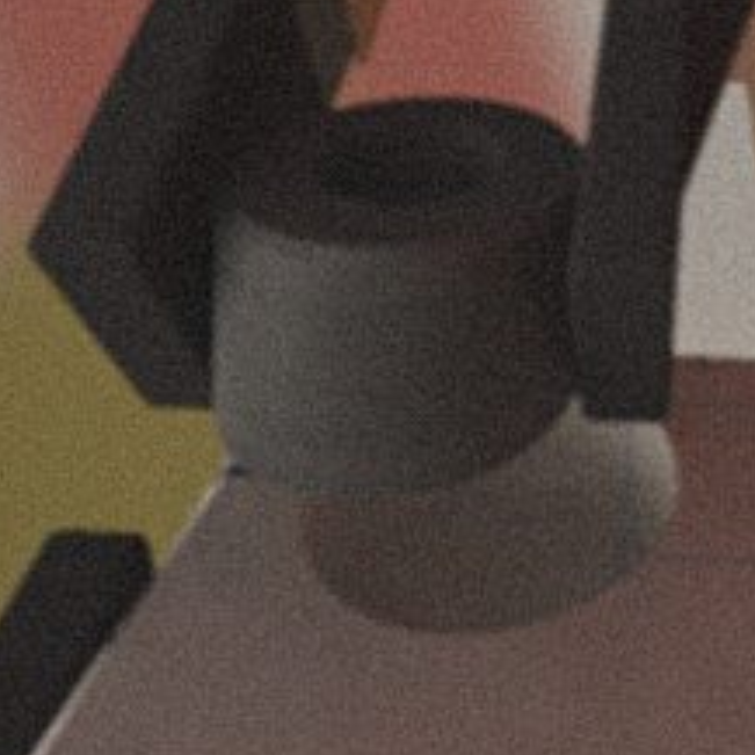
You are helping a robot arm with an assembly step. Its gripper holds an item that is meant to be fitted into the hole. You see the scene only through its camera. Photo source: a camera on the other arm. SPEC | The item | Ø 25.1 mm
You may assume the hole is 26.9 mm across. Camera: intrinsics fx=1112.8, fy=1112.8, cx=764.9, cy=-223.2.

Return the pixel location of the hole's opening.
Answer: (495, 479)
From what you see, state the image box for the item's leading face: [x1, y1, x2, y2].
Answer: [214, 276, 582, 501]
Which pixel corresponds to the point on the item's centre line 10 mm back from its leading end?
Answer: (410, 240)
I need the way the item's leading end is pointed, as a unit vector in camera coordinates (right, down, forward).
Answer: [-0.06, 0.99, 0.10]
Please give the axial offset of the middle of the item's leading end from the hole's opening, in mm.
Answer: 8.6
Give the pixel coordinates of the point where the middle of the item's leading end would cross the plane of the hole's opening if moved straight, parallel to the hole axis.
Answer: (403, 483)
